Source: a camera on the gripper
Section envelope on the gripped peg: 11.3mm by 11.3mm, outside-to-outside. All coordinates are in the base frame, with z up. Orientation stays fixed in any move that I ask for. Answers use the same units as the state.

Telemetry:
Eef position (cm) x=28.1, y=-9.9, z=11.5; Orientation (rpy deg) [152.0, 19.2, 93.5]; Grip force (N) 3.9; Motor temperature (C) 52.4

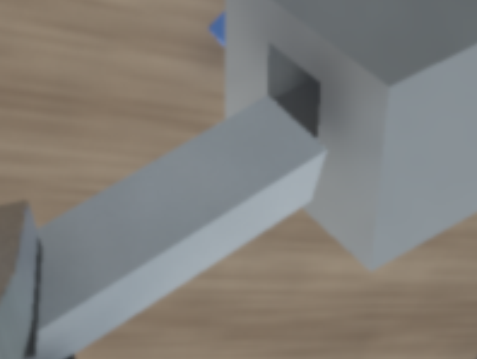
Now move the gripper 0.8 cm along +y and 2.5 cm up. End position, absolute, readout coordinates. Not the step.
x=28.1, y=-9.1, z=14.0
